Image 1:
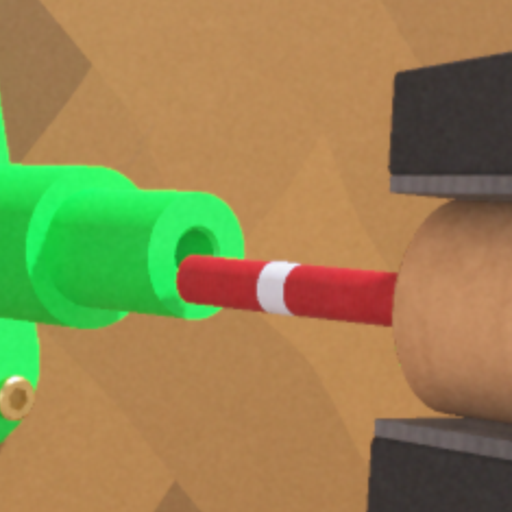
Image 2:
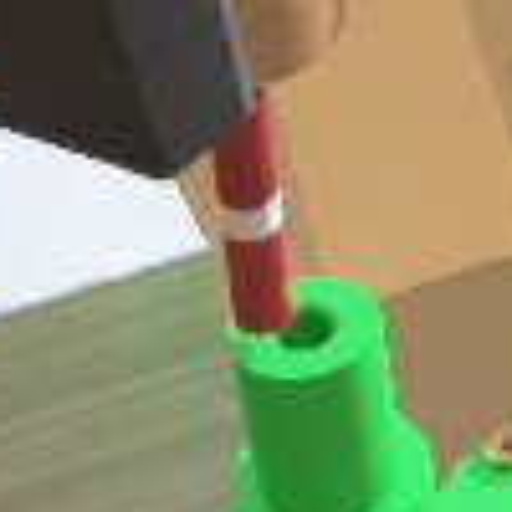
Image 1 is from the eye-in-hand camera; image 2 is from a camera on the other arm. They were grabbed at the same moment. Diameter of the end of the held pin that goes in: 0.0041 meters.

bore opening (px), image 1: (197, 255)
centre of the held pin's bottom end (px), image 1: (193, 279)
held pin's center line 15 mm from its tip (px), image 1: (332, 293)
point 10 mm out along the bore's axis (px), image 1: (279, 262)
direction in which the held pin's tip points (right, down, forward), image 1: [-0.75, -0.06, 0.66]
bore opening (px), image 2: (303, 326)
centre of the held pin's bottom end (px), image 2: (262, 316)
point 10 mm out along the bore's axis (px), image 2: (283, 217)
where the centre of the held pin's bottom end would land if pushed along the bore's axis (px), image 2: (266, 334)
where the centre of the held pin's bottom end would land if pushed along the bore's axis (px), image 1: (179, 278)

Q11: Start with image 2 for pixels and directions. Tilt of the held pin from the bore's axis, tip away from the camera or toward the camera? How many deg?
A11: 3.7° away

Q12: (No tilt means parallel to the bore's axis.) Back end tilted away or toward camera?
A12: toward

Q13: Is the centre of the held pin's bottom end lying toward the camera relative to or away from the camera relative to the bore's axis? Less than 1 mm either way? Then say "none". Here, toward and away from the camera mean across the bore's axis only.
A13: none

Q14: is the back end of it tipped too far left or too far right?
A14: right

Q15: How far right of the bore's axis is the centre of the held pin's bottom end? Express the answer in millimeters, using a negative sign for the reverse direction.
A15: -3

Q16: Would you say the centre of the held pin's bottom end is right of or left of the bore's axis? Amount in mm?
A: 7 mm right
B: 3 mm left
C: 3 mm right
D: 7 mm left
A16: B
